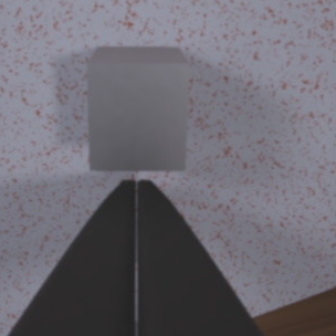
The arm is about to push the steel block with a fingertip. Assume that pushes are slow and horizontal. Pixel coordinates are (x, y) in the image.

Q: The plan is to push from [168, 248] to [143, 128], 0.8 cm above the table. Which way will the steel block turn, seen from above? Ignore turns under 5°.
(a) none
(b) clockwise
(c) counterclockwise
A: a
